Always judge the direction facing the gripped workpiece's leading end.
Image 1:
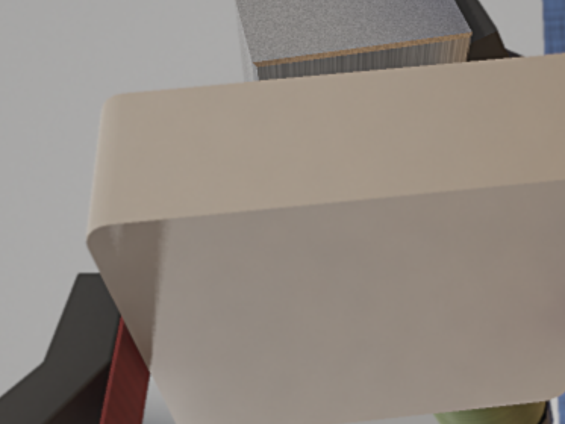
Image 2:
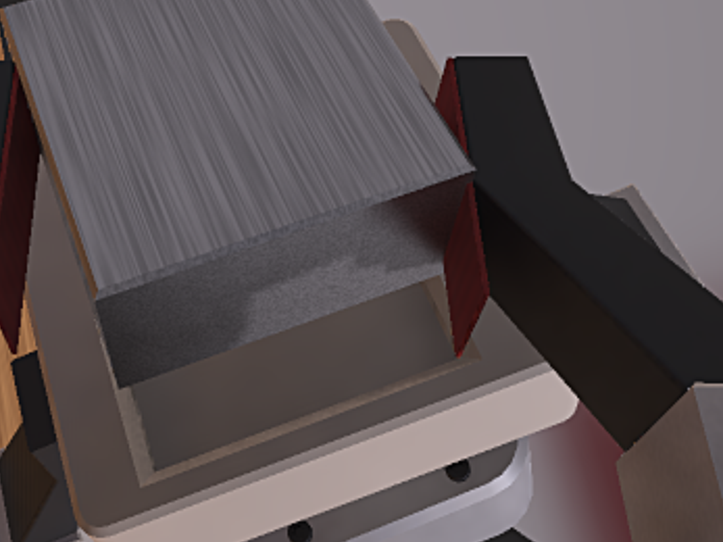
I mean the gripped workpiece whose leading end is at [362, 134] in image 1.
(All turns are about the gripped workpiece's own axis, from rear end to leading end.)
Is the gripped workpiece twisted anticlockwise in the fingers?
No
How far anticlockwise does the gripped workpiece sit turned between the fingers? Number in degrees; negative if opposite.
-21
